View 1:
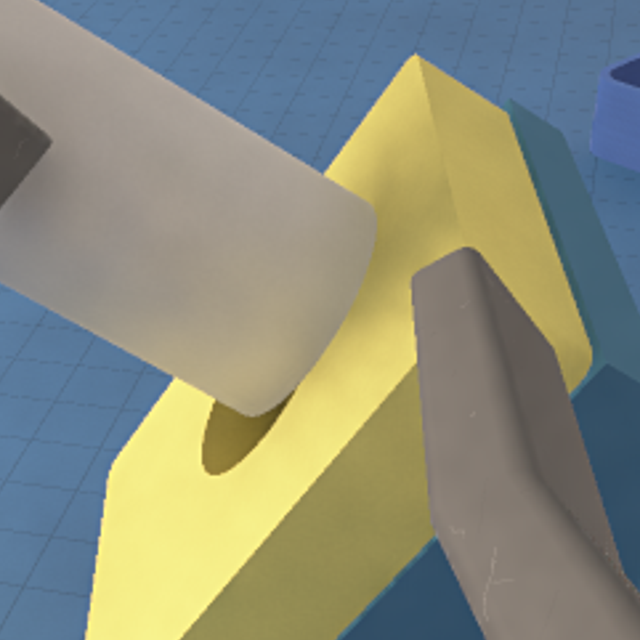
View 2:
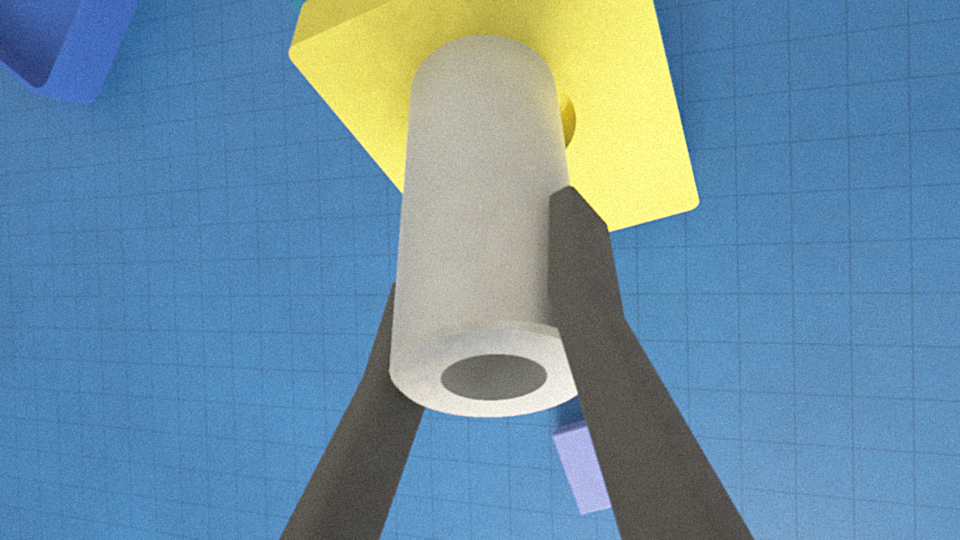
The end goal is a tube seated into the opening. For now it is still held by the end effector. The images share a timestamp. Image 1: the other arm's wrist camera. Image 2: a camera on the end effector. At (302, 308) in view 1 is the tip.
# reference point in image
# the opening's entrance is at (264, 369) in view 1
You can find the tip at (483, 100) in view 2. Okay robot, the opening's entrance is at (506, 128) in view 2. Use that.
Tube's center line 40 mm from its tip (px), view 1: (75, 177)
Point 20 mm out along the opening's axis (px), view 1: (154, 308)
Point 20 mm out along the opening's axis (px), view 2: (509, 184)
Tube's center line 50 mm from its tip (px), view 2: (489, 259)
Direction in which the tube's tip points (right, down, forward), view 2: [-0.03, -0.81, 0.58]
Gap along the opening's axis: 0.6 mm
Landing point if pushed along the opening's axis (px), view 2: (483, 99)
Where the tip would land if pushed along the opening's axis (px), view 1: (306, 310)
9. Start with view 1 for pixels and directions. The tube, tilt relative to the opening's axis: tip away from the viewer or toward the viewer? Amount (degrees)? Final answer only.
Away, 1°
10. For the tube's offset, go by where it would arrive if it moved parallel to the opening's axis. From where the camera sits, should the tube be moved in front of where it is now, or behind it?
behind
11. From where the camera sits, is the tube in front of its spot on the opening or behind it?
in front
